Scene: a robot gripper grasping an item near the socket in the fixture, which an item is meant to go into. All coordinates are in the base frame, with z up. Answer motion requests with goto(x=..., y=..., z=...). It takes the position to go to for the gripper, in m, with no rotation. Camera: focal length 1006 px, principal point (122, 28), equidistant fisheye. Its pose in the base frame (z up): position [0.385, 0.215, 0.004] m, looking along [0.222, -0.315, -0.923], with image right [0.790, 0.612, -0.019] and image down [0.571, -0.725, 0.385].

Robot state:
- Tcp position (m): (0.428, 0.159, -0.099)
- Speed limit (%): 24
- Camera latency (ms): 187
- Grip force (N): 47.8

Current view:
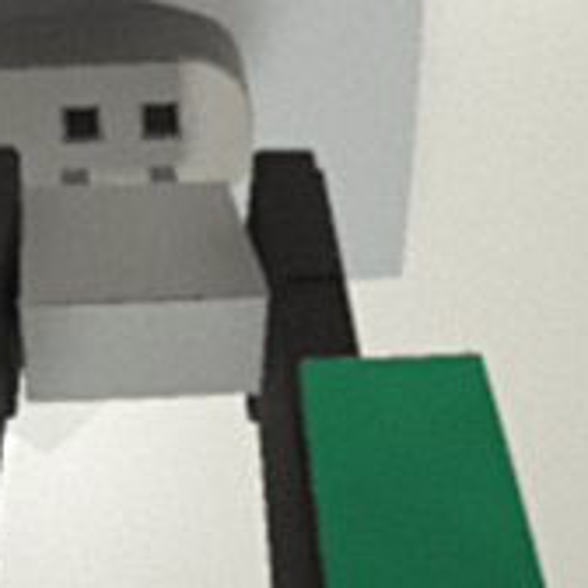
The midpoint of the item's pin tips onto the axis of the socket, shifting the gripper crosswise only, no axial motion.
goto(x=0.428, y=0.160, z=-0.099)
